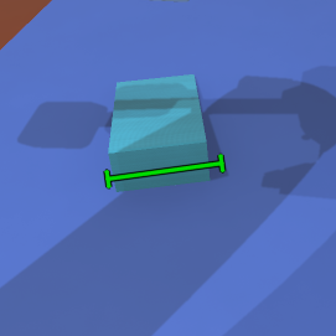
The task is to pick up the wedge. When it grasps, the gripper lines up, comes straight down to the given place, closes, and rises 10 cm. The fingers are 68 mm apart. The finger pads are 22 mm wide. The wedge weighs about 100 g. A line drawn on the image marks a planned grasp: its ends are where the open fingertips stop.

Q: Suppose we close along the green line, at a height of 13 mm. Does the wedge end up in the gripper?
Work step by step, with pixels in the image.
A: Open fingertips: [107, 179] and [221, 163]
Way in: clear.
The fingers overlap it by 17 mm from their tips.
Width at the pads: 56 mm
Once gripped, the pads press on it head-on.
Weight: about 100 g
Center of mass: [158, 131], 40 mm horizontally from the middle of where it's gripped
The pads can hold that.
Answer: Yes
